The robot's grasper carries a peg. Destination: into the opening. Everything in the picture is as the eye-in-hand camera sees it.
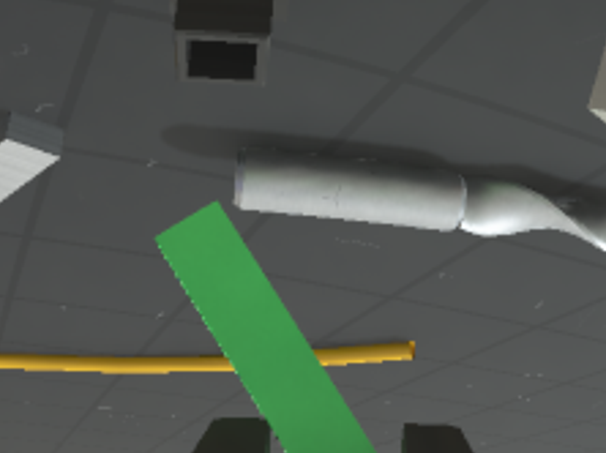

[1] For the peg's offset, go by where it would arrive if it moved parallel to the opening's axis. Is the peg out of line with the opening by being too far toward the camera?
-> No
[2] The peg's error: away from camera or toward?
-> Away from the camera.
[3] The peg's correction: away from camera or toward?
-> Toward the camera.
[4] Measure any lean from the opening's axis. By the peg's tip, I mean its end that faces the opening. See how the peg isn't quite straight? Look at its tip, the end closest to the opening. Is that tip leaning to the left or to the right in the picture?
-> Left
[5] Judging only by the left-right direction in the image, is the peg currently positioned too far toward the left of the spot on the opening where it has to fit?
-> Yes
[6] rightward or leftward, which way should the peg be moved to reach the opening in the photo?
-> rightward
